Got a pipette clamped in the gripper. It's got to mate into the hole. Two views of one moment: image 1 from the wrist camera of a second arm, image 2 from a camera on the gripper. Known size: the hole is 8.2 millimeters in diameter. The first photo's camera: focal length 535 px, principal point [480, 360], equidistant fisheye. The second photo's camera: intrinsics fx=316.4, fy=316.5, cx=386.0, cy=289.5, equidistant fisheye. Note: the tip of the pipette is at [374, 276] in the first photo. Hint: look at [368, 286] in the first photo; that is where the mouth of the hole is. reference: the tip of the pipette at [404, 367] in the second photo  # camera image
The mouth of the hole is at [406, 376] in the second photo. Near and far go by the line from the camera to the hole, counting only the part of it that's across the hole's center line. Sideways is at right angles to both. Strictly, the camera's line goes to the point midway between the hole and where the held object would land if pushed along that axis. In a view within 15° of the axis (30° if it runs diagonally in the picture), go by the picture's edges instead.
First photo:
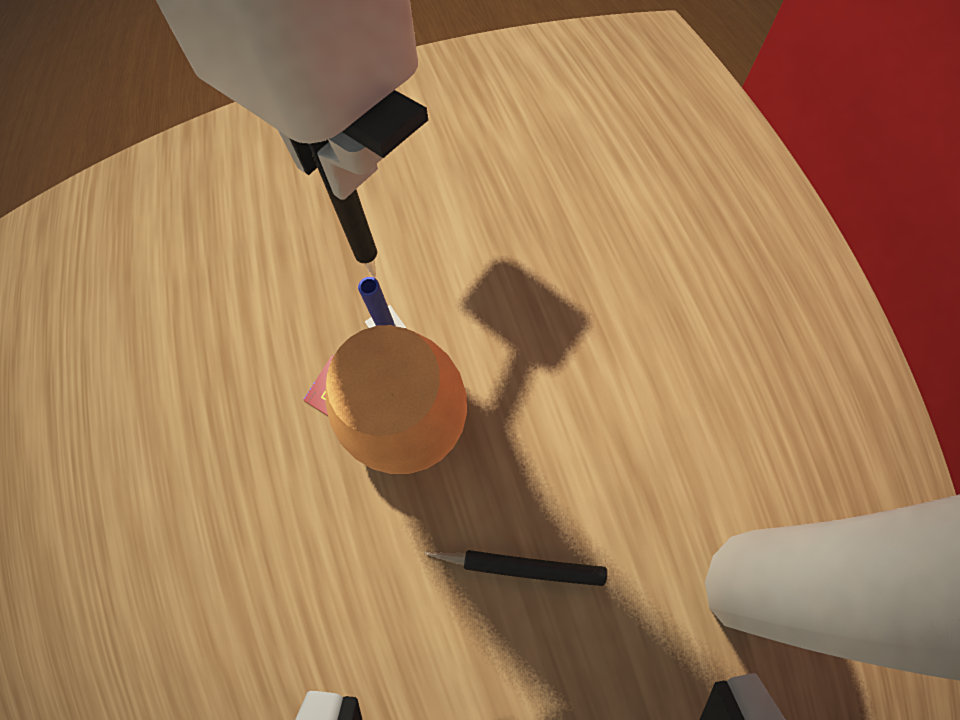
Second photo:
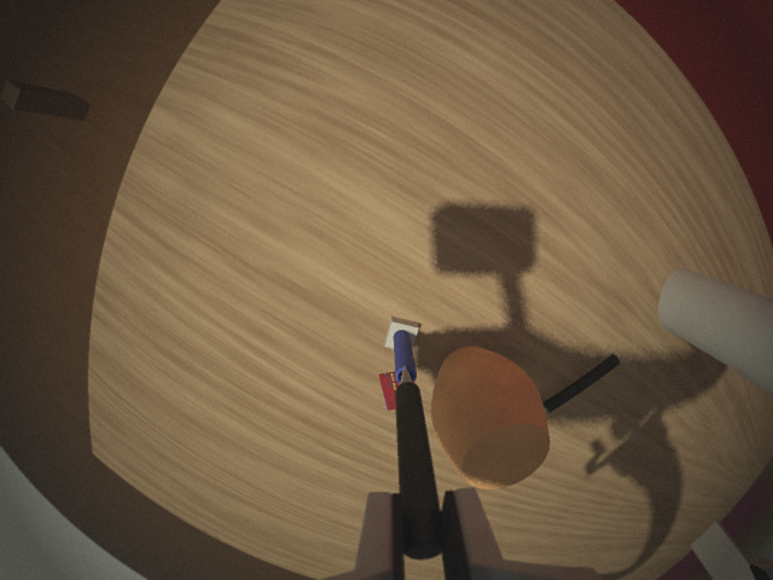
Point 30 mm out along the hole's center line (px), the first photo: [355, 256]
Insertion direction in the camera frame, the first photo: [0.01, 0.32, 0.95]
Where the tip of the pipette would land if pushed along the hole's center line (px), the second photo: [404, 366]
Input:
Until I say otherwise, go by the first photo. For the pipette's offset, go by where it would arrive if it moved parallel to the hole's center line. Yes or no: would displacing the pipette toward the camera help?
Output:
Yes
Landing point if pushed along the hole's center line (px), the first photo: [375, 277]
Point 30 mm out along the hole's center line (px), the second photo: [410, 411]
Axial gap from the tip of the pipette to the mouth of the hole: 0.0012 m
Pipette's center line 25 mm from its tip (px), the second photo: [407, 395]
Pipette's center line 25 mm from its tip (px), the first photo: [364, 250]
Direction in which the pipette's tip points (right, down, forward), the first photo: [0.01, 0.32, 0.95]
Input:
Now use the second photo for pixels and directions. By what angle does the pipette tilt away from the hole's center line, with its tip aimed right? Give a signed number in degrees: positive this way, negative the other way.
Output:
0
